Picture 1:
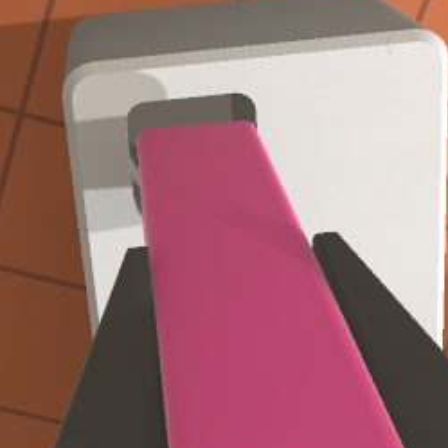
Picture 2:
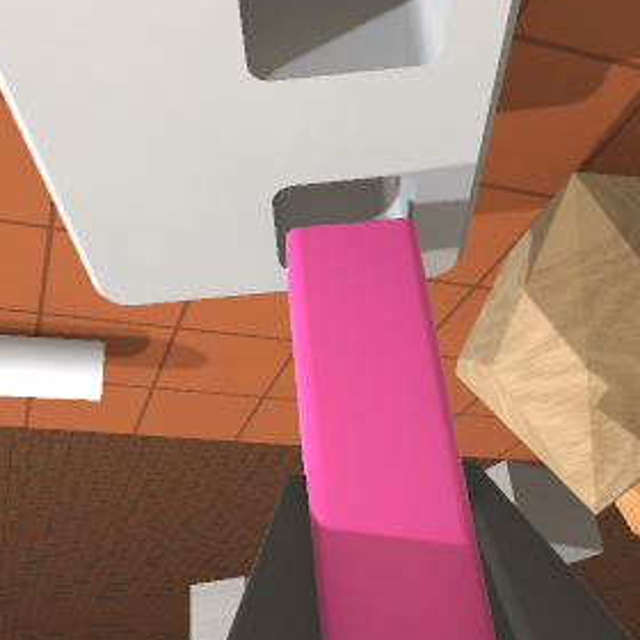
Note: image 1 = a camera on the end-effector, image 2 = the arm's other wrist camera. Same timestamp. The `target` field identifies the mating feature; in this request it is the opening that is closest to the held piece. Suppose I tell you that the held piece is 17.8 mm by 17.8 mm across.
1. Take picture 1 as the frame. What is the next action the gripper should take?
It's lined up and straight, so slide it straight in.
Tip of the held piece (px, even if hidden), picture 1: (198,177)
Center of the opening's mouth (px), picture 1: (194,158)
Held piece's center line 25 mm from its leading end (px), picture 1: (218,258)
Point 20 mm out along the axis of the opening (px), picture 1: (208,211)
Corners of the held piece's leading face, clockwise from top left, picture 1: (141,131), (250,123), (252,221), (148,229)
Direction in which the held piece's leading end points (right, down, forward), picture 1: [-0.01, -0.35, 0.94]
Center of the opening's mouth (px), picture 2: (343,226)
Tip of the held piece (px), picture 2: (348,258)
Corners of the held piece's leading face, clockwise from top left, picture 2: (290,227), (410,217), (399,287), (294,295)
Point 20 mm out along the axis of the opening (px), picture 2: (359,343)
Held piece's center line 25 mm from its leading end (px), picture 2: (369,415)
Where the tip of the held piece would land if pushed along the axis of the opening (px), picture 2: (343,224)
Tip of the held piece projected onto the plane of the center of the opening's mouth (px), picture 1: (194,162)
